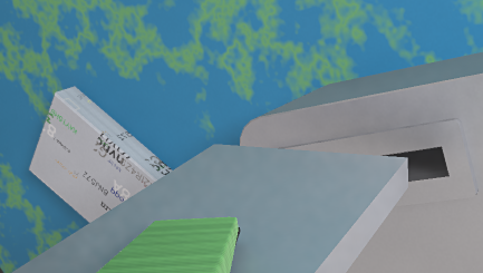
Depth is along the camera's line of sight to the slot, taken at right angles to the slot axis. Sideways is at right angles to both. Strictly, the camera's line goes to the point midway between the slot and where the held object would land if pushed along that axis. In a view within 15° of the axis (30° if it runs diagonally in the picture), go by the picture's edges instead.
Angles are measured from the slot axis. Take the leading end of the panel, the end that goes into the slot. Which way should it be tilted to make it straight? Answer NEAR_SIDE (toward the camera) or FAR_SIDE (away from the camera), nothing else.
NEAR_SIDE

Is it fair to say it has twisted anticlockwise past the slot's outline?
No

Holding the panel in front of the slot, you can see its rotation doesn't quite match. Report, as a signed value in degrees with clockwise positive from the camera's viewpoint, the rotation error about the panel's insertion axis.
+15 degrees

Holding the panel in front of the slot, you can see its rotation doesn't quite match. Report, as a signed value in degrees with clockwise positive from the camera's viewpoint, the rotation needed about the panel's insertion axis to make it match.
-15 degrees

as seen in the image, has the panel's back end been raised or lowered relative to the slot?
it's been lowered.

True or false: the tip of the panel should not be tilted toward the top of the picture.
True

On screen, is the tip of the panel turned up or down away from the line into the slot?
up

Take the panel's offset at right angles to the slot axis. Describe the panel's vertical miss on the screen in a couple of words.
Too far up
